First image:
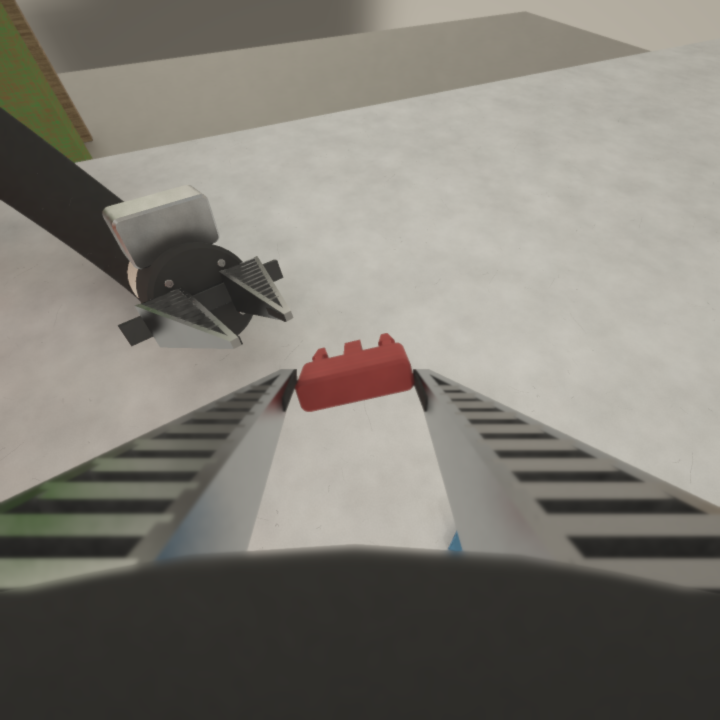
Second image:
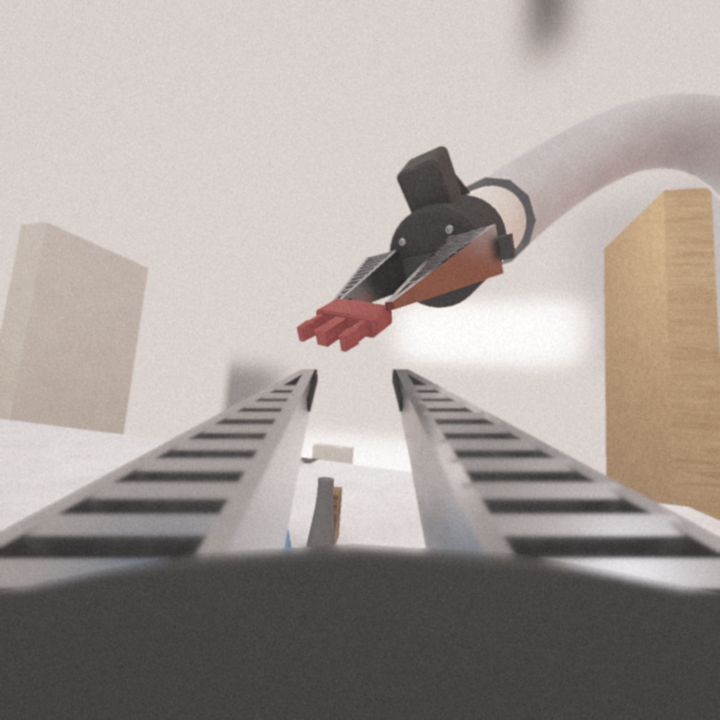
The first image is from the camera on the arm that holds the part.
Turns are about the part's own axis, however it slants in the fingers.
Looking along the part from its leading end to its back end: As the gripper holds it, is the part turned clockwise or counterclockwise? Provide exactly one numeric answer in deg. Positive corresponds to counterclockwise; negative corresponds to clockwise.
-14

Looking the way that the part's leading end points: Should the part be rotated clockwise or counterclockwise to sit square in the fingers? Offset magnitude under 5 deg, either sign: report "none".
Clockwise

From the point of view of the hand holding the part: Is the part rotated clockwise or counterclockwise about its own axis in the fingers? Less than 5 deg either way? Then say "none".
Counterclockwise

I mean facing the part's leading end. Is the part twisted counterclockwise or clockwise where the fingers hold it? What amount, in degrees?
Clockwise, 14 deg
